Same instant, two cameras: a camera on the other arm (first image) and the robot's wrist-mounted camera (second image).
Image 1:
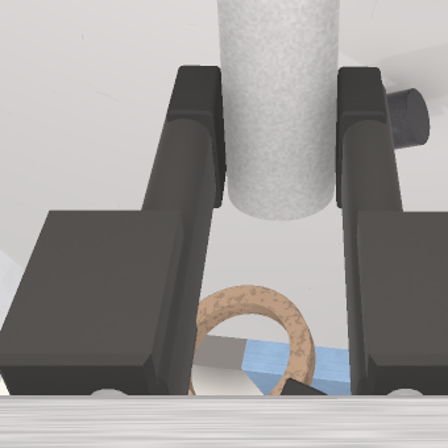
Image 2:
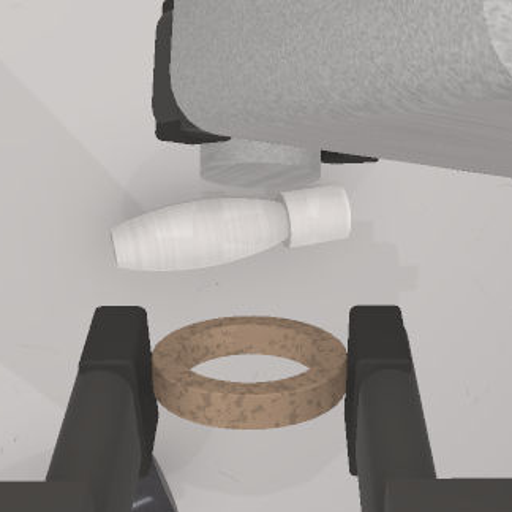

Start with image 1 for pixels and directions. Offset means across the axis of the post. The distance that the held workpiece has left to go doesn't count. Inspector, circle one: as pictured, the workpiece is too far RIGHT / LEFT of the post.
Left

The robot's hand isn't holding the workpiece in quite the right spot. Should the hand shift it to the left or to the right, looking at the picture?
It should shift it to the right.

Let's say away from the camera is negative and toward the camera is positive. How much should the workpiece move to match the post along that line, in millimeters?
-13.9 mm

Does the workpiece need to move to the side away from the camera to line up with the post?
Yes

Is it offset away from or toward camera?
Toward

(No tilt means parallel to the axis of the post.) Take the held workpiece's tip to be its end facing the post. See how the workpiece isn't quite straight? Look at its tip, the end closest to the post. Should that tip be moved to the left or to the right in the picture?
Right

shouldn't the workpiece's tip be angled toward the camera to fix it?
no
